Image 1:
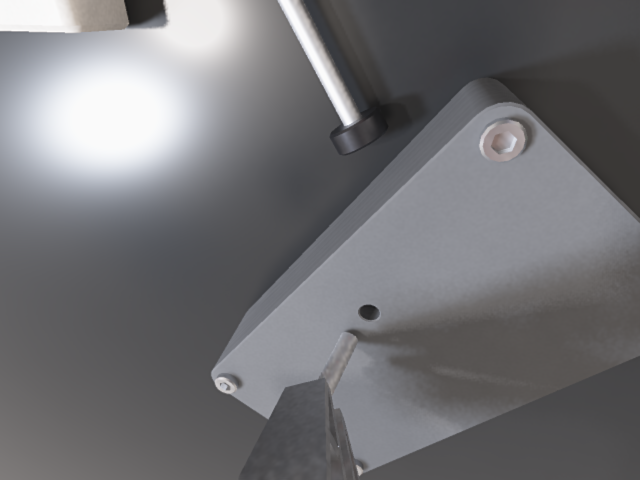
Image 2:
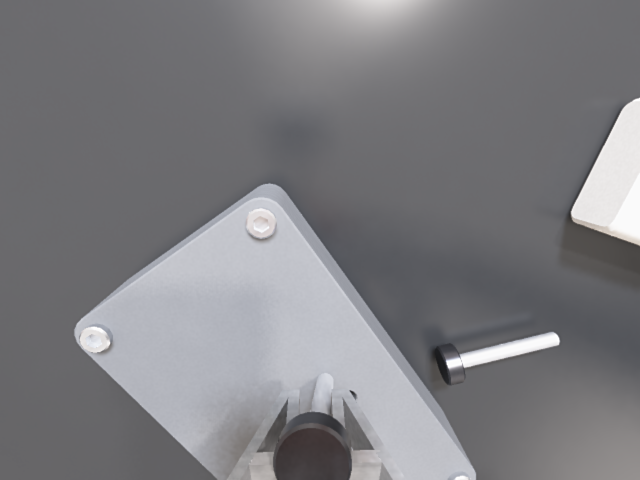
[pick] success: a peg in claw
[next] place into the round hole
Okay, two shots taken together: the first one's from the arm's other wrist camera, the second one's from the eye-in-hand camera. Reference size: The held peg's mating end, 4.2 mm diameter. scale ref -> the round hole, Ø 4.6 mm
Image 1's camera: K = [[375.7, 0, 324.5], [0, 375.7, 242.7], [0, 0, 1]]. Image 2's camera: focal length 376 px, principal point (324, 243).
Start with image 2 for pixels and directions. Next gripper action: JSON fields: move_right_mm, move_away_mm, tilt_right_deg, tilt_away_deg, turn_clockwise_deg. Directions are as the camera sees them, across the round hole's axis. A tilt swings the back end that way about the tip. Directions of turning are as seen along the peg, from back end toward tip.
{"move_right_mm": 5.0, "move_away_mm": 6.8, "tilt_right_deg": 5, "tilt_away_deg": 18, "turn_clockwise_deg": 0}
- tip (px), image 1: (350, 337)
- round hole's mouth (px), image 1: (369, 313)
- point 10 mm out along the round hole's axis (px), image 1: (363, 346)
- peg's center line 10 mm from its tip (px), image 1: (331, 373)
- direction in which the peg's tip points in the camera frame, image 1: [0.44, -0.64, 0.63]
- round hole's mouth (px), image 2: (348, 398)
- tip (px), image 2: (325, 381)
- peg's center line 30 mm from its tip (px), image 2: (315, 440)
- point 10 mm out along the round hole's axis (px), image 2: (353, 427)
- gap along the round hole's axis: 0.7 mm
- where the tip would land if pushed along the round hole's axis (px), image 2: (325, 379)
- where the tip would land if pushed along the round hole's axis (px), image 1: (350, 334)
